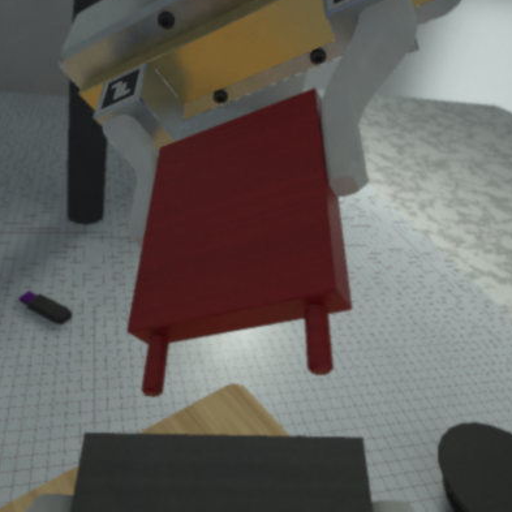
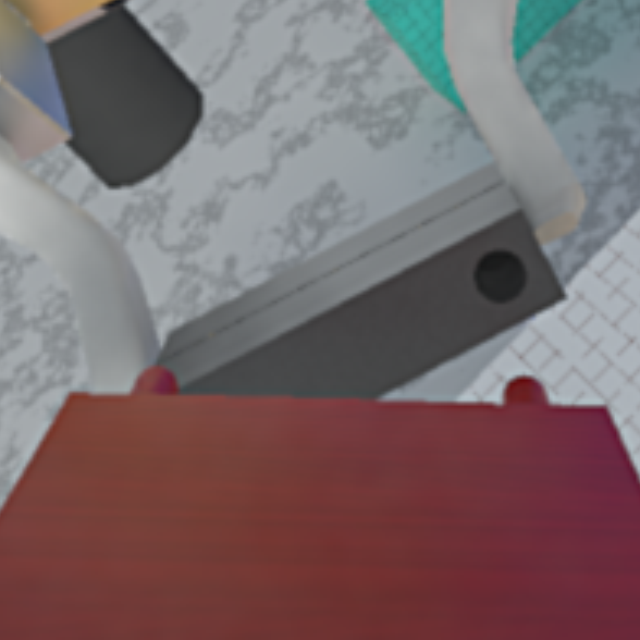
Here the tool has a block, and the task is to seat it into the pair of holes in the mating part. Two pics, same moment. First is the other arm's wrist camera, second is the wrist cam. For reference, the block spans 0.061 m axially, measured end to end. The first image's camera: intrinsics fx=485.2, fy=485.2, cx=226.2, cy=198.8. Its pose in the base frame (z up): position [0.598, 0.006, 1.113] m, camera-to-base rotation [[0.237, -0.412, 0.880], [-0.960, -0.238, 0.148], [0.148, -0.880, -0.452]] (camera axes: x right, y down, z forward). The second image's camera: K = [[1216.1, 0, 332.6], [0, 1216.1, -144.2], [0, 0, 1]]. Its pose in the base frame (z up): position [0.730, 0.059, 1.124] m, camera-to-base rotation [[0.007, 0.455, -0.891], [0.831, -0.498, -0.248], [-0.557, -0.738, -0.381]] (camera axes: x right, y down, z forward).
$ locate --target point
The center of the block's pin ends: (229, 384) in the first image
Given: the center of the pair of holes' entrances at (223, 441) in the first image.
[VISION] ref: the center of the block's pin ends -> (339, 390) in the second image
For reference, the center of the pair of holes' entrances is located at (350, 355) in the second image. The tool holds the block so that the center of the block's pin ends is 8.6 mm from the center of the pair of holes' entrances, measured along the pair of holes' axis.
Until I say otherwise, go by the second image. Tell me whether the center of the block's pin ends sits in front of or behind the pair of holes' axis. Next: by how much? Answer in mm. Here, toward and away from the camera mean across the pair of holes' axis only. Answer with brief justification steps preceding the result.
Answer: The second image: tip at (339, 390), pair of holes at (350, 355)
The first image: tip at (229, 384), pair of holes at (223, 441)
Let g be the gap along the axis, d the offset away from the second image's camera, and s the offset to the right in the second image
s ≈ -0.9 mm
In the second image it looks 2.9 mm out along the axis: 0.32 g + 0.95 d + 0.01 s = 2.9
In the first image it looks 8.5 mm out along the axis: 0.98 g - 0.15 d - 0.09 s = 8.5
Solving: g = 8.6 mm, d = 0.2 mm
So: Behind, 0.2 mm

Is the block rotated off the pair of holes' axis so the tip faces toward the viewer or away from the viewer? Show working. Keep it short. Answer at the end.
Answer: If it were straight, the block would be seen about 20° from end-on
It's seen about 22° from end-on
Its tail end leans 22 - 20 = 2° away from the viewer, so its tip points toward the viewer
So: Toward

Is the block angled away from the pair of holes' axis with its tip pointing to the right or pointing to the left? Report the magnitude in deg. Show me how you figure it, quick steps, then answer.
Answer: Tip at (339, 390)
30 mm back along its center line: (327, 588)
If it were straight, that would be at (333, 571)
The difference has a component of 5.1 px to the left
At about 15.93 px/mm, that's 5.1 / 15.93 = 0.3 mm
Its tail end leans asin(0.3 / 30) = 1° that way, so its tip points to the right
So: Right, 1 deg

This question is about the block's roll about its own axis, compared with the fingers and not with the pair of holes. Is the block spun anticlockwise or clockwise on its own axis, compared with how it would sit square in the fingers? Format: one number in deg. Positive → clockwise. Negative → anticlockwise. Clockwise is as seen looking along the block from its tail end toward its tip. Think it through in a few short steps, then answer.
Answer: Across its tip, its midline runs from (135, 385) to (546, 395)
Square in the fingers, that would run from (135, 385) to (546, 395)
So it's rolled about 0°
So: 0

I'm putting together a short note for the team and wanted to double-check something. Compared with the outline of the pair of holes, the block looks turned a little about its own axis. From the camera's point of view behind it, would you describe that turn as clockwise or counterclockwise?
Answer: Clockwise

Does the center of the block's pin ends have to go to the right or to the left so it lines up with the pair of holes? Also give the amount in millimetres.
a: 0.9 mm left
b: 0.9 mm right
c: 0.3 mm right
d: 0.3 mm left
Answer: b

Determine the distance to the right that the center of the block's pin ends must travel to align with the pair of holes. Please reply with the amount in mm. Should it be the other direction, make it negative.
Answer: +0.9
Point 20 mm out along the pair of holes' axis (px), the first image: (225, 320)
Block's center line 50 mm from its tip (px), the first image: (238, 163)
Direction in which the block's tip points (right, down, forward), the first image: [-0.05, 0.78, -0.62]
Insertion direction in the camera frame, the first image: [-0.02, 0.80, -0.60]
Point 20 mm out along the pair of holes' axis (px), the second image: (348, 445)
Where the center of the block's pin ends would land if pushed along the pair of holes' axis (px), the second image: (341, 356)
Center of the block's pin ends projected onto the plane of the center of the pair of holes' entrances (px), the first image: (228, 440)

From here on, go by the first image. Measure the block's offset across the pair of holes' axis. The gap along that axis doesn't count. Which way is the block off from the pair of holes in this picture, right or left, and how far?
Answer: Right, 0.8 mm

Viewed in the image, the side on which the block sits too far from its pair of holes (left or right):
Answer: Right
